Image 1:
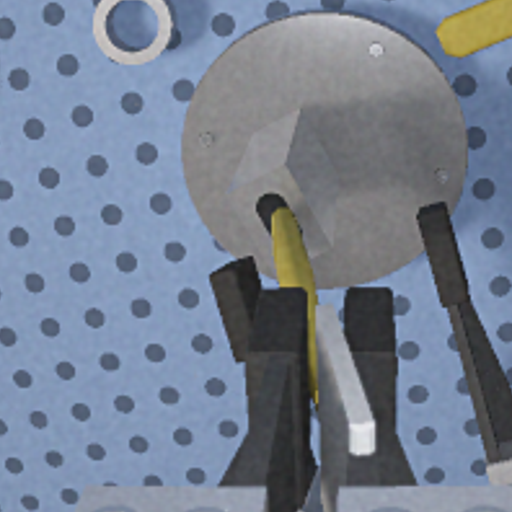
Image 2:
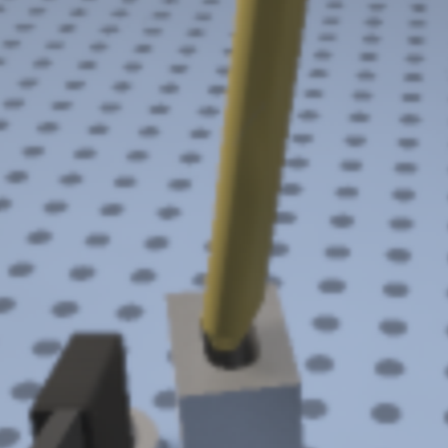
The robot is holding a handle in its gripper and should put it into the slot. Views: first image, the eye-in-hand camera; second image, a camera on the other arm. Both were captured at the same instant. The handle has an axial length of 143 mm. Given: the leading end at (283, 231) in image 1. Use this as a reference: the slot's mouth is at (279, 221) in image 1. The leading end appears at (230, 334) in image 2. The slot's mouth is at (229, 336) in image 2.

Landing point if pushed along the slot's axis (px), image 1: (283, 229)
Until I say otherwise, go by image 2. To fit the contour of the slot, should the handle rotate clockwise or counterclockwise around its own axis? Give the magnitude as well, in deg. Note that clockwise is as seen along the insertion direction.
Counterclockwise, 27°
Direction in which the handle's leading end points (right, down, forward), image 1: [-0.11, -0.34, 0.93]
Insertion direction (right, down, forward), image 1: [0.02, -0.43, 0.90]
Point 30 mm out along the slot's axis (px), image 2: (217, 136)
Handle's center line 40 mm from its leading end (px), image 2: (267, 48)
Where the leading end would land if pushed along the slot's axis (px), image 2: (231, 345)
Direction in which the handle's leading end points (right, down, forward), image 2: [-0.15, 0.79, 0.59]
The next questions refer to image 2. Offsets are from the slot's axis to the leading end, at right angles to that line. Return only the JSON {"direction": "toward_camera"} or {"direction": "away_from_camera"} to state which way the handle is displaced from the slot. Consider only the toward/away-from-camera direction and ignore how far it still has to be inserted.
{"direction": "toward_camera"}
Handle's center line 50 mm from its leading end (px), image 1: (298, 293)
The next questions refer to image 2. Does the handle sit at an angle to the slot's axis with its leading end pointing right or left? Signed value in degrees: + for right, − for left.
-9
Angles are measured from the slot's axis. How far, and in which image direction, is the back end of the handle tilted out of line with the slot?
9° to the right
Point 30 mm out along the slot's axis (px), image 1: (268, 265)
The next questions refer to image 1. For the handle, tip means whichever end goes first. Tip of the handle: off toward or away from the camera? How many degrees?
Away, 7°
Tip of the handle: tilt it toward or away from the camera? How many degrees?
Toward, 7°
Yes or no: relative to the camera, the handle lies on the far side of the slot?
Yes
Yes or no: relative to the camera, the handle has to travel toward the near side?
Yes
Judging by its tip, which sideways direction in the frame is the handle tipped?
Left
